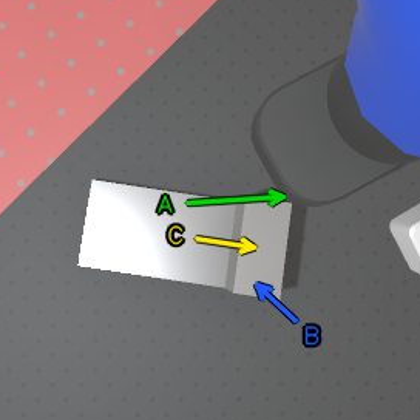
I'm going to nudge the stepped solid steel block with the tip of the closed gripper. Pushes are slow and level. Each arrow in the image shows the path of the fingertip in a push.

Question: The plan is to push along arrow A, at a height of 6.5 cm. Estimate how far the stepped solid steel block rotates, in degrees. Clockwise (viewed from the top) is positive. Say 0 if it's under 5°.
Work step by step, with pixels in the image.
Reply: The push goes from (188, 203) to (283, 196).
In the image, it goes mostly right.
The center of mass is at (210, 241). Projected to the push's height, it's at (215, 240).
The push's line passes above the center of mass.
Pushing right, above the center of mass, turns it clockwise.
Answer: 23
